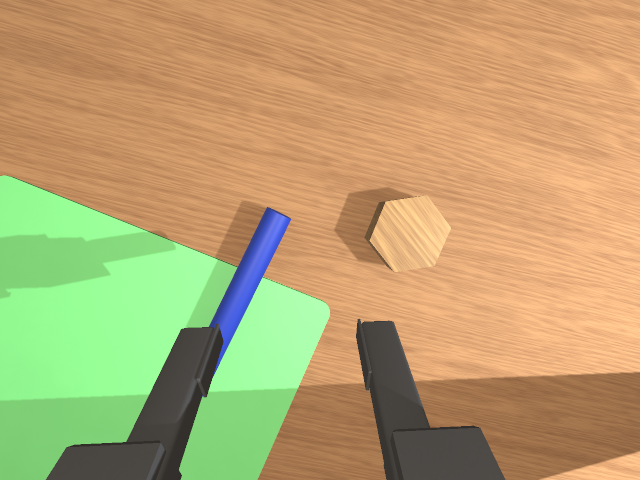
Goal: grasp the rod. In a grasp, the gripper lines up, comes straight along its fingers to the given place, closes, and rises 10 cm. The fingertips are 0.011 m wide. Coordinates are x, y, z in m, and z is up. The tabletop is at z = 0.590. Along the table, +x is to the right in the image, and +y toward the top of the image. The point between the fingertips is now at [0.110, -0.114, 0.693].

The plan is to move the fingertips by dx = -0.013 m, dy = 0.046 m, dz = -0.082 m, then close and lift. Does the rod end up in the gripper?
No
